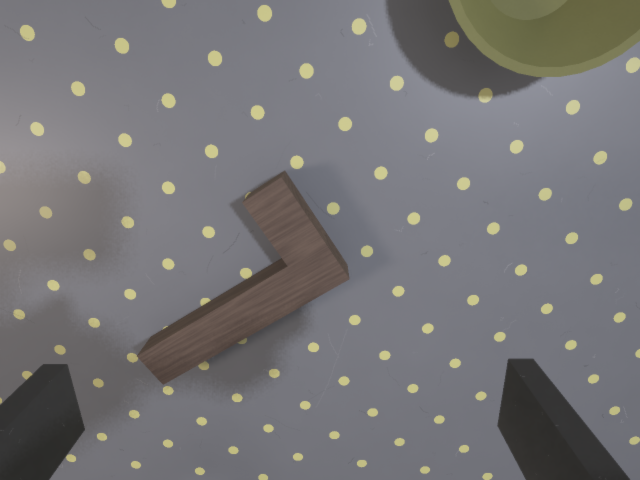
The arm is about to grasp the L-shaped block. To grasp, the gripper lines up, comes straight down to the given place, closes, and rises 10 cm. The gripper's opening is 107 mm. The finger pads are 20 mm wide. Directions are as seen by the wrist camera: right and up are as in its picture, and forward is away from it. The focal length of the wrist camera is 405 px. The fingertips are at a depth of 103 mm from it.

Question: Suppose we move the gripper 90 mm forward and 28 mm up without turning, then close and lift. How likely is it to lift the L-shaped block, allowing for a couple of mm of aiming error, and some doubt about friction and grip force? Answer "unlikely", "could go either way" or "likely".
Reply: could go either way

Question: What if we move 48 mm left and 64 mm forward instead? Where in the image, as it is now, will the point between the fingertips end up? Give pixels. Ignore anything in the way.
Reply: (183, 333)

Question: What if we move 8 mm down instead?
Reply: (288, 422)

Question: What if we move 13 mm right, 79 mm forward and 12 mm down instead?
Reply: (331, 352)

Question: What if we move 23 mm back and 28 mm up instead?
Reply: (279, 294)

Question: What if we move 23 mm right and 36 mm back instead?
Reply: (409, 471)

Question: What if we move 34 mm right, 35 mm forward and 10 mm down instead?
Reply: (397, 381)
